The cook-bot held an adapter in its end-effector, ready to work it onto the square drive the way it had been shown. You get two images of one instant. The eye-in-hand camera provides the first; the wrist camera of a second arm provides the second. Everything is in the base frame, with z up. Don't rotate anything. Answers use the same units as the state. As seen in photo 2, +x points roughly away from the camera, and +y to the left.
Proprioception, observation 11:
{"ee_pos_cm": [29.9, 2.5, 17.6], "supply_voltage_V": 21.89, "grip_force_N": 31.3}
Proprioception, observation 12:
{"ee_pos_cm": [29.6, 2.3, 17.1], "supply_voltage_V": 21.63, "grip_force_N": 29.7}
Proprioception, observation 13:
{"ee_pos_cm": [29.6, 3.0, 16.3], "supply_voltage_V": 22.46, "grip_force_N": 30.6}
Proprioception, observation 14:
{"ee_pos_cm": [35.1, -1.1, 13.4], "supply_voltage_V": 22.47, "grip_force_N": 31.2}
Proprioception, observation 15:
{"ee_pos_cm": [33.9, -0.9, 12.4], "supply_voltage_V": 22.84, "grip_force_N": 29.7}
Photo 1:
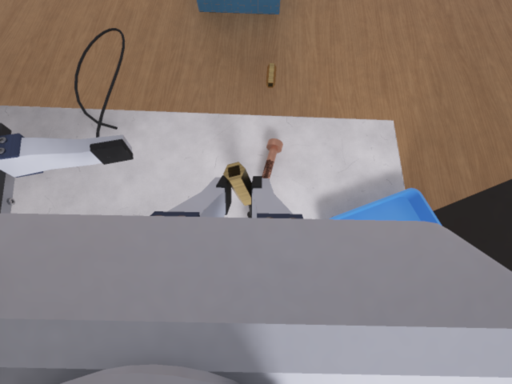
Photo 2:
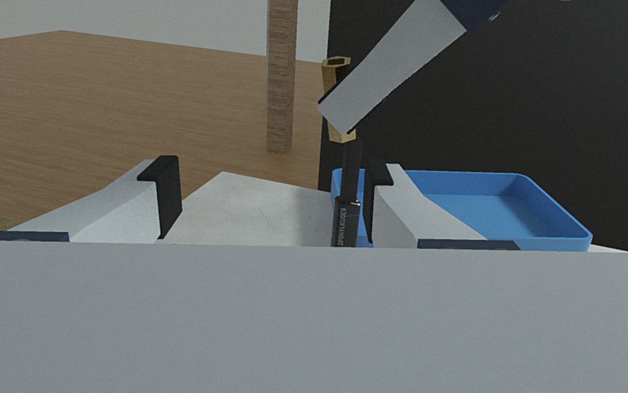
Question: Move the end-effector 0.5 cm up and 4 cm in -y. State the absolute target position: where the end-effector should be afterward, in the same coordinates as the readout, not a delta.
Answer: [33.9, -4.9, 12.9]
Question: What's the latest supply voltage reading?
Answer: 22.84 V
